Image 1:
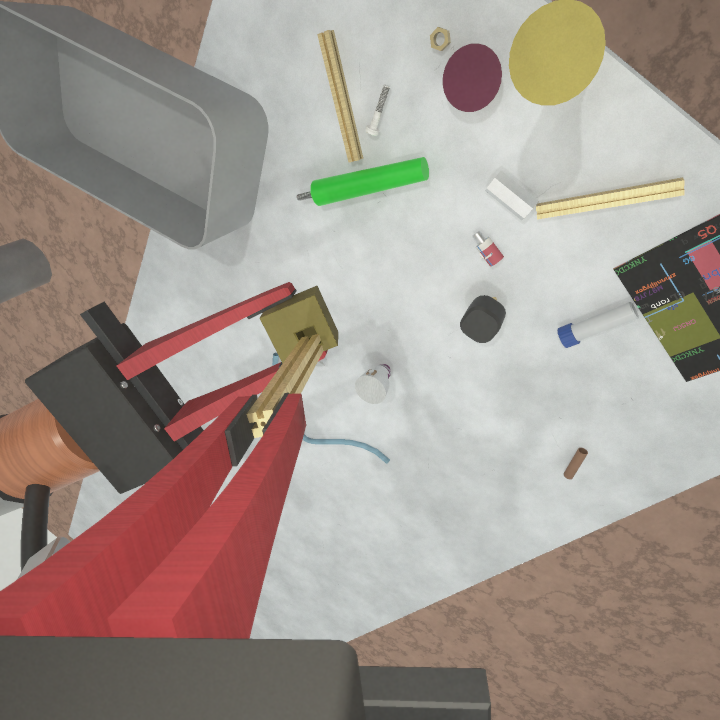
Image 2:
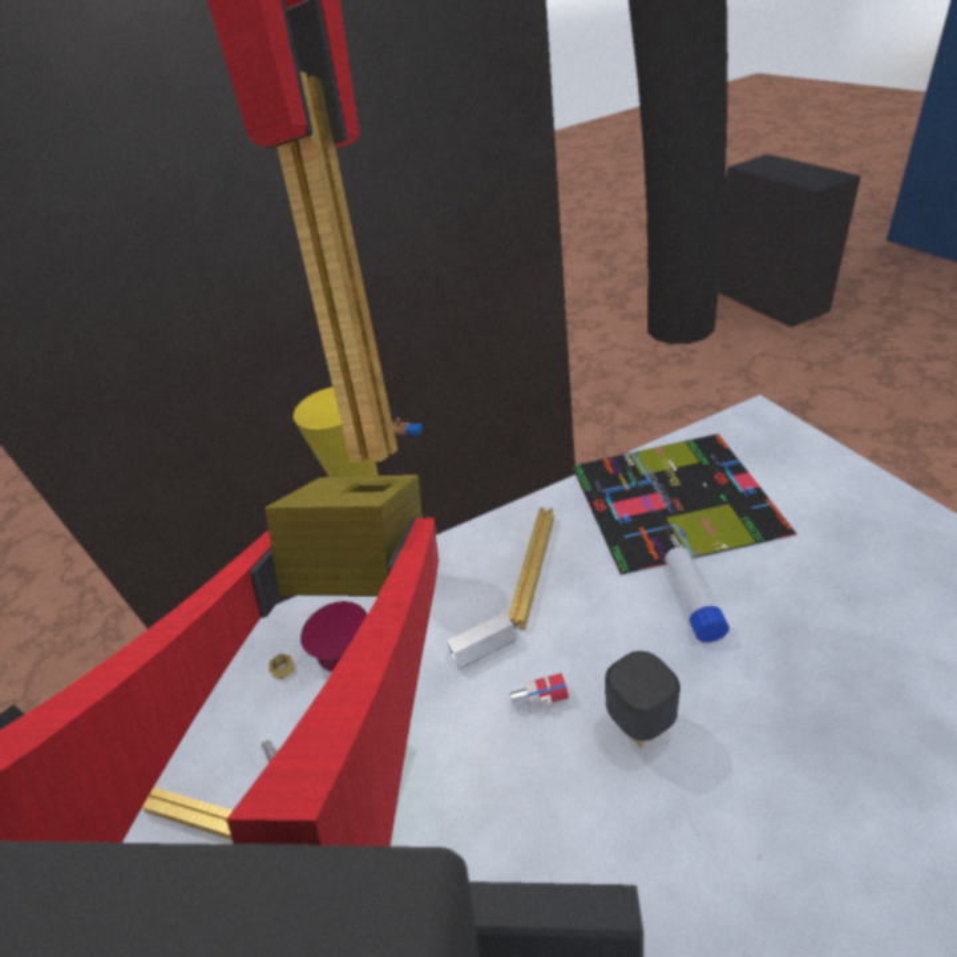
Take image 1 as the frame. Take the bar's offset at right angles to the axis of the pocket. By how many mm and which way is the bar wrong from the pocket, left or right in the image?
3.0 mm right

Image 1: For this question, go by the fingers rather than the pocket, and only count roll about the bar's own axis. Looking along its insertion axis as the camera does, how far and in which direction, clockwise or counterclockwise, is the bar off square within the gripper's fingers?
It's 7° counterclockwise off square in the fingers.

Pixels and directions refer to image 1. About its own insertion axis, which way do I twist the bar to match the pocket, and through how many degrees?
Counterclockwise, through 9 degrees.

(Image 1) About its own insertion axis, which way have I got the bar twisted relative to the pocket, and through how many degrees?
Clockwise, through 9 degrees.

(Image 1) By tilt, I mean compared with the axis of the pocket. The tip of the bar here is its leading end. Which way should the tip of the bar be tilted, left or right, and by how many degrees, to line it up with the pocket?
Left, 7 degrees
